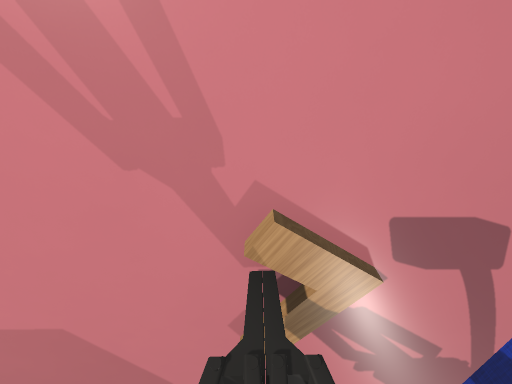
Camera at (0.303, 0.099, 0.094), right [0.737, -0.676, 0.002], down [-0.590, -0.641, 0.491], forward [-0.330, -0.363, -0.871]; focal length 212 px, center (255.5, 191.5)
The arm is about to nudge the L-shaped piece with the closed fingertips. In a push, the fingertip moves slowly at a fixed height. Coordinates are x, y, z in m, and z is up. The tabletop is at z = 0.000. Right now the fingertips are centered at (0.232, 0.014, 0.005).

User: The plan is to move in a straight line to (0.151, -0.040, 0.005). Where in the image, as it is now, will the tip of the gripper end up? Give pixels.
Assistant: (233, 352)

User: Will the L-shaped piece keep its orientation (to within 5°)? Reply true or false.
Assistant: true

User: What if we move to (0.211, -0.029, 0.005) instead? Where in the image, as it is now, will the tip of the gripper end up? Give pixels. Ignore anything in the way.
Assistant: (281, 319)

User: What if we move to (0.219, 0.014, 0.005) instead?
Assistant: (248, 285)
